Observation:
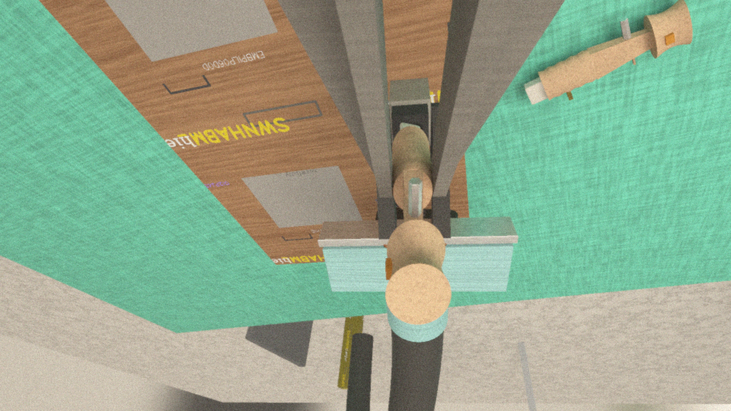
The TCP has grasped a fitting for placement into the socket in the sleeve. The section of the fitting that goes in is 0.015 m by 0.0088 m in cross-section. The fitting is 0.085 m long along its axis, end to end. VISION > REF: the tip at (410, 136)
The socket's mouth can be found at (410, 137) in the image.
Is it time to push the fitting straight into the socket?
Not yet. Turn the fitting 2° anticlockwise, as seen from its rear end. Shift the fitting 7 mm further from the camera. Then guide it straight in.
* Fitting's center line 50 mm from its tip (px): (413, 211)
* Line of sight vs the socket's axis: 30°
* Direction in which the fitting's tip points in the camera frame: [0.06, -0.66, 0.75]
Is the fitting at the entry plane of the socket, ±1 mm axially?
No
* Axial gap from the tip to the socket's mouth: 12 mm
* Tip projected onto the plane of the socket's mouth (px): (409, 123)
